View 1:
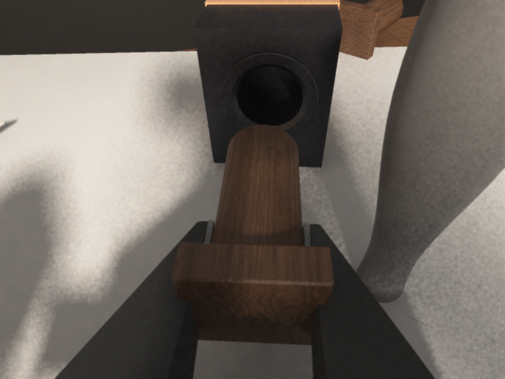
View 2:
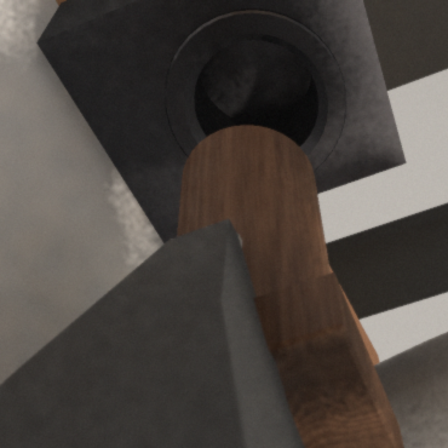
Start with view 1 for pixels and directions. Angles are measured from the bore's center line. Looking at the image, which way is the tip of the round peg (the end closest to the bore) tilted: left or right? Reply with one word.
left
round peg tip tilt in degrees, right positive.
-3
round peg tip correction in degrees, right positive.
3
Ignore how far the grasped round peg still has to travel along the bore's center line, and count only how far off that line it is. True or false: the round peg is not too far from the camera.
False
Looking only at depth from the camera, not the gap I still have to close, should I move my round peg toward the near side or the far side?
Toward the near side.
